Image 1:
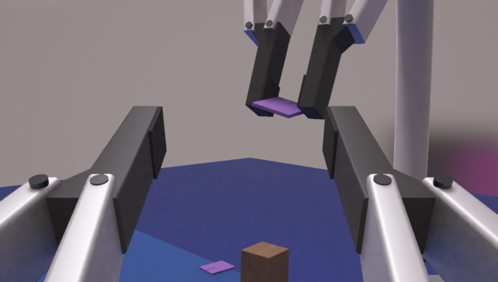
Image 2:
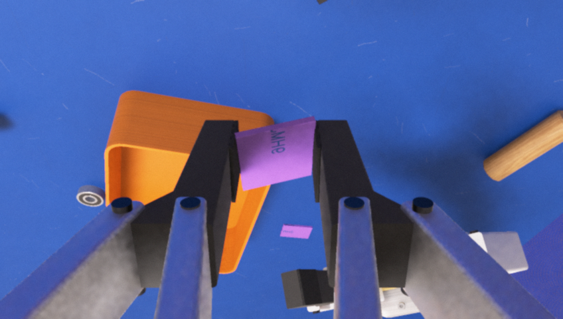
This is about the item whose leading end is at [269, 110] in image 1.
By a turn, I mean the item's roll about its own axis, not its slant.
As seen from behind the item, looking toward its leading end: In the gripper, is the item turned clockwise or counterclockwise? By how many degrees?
counterclockwise, 15°

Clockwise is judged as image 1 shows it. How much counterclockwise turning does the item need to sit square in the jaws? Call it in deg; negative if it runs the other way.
+15
